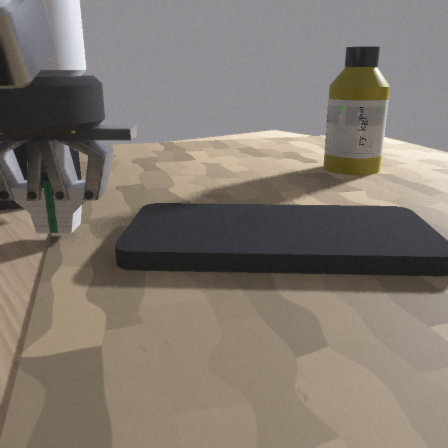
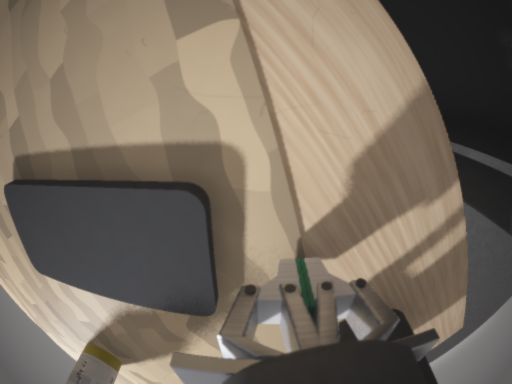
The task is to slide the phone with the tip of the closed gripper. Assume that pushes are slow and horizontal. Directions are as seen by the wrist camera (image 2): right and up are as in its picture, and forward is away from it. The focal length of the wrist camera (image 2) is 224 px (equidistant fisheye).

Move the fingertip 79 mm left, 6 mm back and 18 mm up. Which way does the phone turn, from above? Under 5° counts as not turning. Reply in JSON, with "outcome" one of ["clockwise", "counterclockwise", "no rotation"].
{"outcome": "counterclockwise"}

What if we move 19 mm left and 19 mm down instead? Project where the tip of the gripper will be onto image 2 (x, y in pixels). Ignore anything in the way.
(258, 305)
